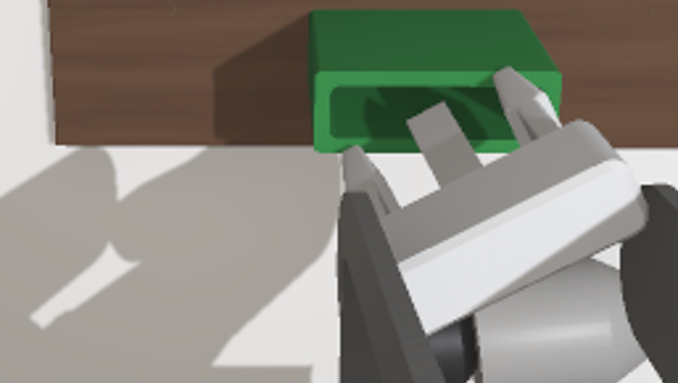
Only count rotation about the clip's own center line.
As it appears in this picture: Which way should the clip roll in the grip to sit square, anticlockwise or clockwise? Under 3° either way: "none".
clockwise
